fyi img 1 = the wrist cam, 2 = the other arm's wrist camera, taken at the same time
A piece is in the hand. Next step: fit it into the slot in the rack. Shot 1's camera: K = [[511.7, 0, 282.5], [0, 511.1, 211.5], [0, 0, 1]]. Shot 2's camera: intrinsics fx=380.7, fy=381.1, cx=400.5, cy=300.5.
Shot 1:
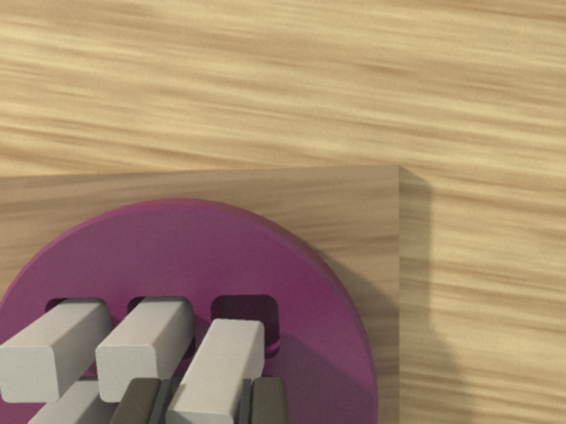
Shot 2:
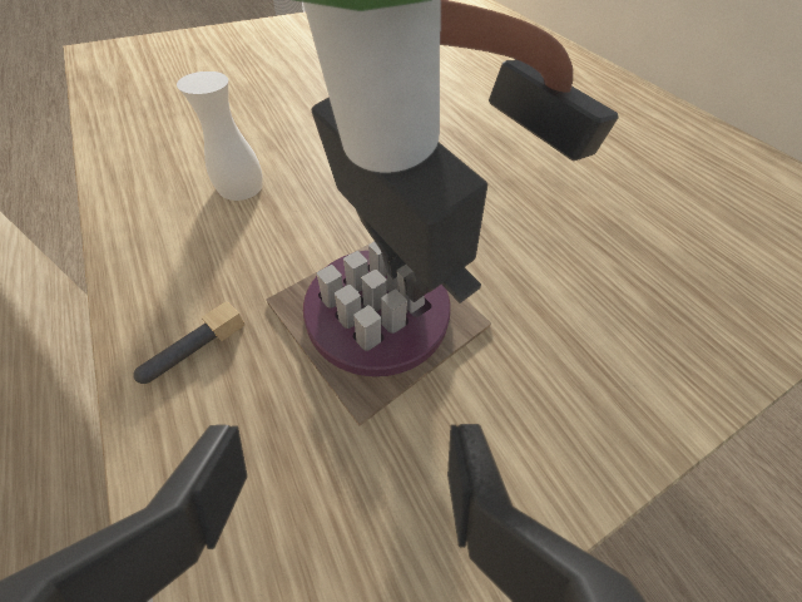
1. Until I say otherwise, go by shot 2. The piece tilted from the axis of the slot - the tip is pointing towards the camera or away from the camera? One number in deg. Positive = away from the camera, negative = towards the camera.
2

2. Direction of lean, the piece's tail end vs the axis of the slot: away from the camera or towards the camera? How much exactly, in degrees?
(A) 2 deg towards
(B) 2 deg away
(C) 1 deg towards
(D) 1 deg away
A

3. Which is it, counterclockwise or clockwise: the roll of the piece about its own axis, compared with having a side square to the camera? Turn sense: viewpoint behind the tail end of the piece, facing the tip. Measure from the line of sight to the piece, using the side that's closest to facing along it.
counterclockwise

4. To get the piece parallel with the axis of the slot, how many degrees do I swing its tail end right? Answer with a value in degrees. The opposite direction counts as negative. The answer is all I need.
7

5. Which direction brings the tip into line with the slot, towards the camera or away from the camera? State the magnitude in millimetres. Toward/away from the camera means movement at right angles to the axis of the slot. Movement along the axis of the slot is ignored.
away, 1.3 mm

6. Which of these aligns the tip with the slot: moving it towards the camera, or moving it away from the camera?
away

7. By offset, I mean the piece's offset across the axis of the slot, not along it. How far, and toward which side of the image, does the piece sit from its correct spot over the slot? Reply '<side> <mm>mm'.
left 3.6mm

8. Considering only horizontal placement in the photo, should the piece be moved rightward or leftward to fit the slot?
It should be moved rightward.
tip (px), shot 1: [238, 343]
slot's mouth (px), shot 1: [245, 327]
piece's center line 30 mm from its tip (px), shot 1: [213, 408]
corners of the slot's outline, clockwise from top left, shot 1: [209, 295], [277, 294], [280, 358], [213, 359]
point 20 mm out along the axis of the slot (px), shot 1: [235, 357]
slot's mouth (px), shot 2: [417, 304]
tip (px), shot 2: [412, 303]
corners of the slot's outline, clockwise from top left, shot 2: [400, 302], [418, 291], [433, 306], [415, 318]
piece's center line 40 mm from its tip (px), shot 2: [409, 272]
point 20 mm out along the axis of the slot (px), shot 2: [418, 290]
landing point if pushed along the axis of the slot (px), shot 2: [412, 305]
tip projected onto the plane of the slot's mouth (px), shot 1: [240, 338]

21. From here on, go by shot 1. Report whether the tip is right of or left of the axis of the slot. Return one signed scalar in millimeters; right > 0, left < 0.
-0.4
